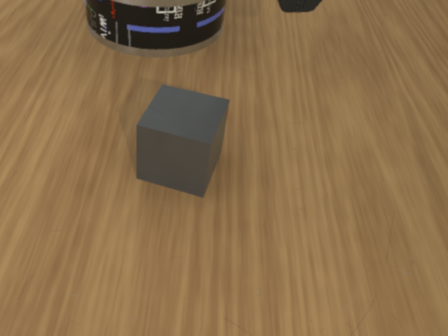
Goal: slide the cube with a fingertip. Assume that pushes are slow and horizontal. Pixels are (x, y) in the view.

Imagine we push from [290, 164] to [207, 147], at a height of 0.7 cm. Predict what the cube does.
It slides, and turns counterclockwise by about 25° (seen from above).
